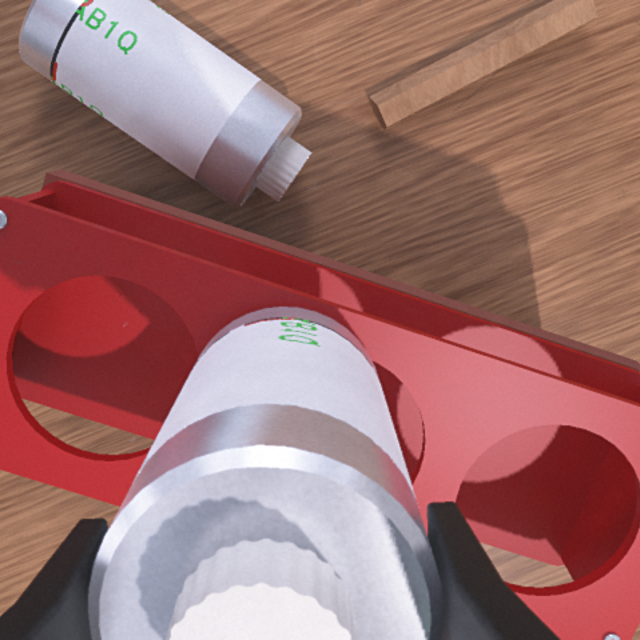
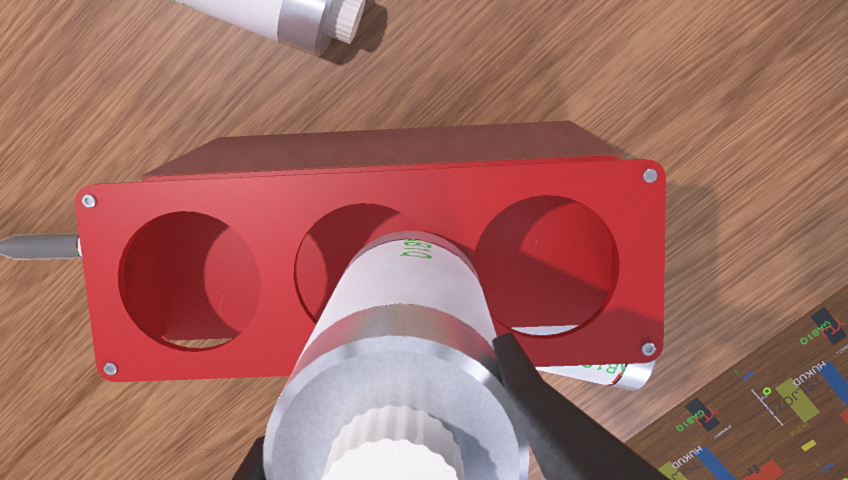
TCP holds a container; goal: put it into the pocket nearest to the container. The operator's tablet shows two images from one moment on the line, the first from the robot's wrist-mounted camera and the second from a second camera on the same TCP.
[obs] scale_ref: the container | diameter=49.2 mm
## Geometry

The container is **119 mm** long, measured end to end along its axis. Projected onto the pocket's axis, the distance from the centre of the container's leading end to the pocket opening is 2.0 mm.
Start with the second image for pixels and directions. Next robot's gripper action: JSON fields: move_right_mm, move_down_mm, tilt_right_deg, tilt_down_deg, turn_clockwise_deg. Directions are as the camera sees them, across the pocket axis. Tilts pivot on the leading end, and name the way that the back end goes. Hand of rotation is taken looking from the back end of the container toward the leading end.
{"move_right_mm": -15.6, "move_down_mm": -7.9, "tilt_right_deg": -1, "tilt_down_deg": -2, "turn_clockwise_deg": 0}
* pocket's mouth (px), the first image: x=329, y=443
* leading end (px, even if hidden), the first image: x=285, y=398
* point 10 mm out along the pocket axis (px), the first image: x=330, y=457
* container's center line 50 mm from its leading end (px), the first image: x=278, y=469
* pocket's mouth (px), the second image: x=365, y=275
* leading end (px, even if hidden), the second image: x=410, y=299
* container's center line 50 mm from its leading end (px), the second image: x=405, y=352
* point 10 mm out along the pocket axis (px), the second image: x=362, y=281
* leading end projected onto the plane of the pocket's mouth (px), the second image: x=410, y=298
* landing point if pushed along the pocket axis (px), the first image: x=285, y=396

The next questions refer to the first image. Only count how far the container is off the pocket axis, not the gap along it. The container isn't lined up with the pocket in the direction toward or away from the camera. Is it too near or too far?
Too near

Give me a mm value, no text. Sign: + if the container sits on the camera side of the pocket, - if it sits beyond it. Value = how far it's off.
13
